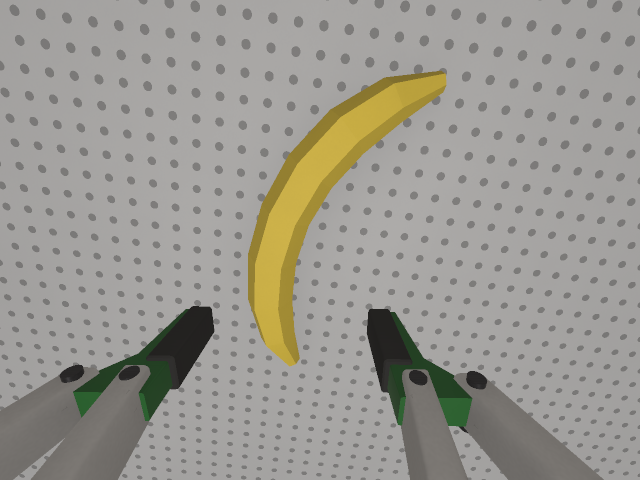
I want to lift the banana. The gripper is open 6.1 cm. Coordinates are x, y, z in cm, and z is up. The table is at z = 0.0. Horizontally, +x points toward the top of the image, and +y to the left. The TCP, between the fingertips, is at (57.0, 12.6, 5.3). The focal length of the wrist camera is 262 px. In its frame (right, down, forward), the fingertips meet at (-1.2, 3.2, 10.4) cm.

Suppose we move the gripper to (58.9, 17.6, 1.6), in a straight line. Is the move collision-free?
No.

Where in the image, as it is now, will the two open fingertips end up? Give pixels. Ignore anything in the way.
(140, 245) and (259, 246)

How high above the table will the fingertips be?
1.6 cm
